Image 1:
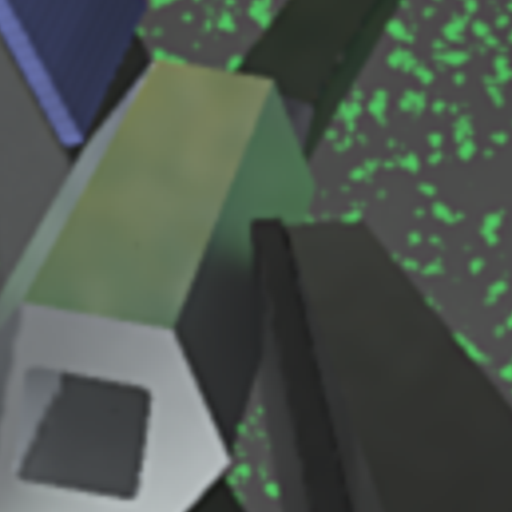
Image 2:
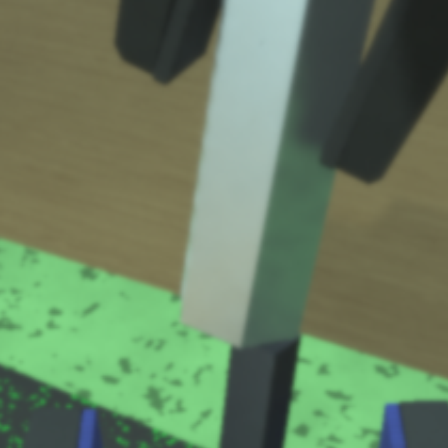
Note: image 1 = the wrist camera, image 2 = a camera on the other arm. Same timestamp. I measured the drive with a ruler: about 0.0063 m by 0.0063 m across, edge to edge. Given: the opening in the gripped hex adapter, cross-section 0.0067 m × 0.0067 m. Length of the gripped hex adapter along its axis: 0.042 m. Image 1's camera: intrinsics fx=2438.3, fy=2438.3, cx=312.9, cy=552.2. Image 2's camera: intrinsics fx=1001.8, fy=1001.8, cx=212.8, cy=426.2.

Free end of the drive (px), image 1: (258, 136)
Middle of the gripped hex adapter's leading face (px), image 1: (201, 164)
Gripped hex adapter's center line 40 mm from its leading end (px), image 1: (91, 414)
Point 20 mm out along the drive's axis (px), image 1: (194, 232)
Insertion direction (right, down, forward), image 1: [0.18, -0.44, 0.88]
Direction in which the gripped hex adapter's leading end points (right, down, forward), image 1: [0.11, -0.47, 0.88]
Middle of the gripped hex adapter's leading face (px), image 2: (238, 314)
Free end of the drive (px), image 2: (266, 335)
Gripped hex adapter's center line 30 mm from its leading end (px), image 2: (286, 53)
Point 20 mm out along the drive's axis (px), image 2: (289, 171)
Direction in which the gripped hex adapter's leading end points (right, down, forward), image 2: [-0.14, 0.79, 0.59]
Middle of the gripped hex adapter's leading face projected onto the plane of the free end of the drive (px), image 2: (236, 333)
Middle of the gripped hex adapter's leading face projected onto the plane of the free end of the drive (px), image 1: (209, 153)

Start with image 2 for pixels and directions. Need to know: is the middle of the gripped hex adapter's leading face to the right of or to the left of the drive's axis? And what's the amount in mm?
Left, 4 mm

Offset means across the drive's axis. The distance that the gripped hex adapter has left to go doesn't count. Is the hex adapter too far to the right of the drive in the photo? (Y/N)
N

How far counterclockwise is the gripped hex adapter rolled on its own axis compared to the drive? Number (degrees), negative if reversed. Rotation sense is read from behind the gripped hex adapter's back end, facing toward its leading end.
5

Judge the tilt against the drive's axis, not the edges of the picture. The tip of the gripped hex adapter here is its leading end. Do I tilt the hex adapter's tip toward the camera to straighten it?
Yes.
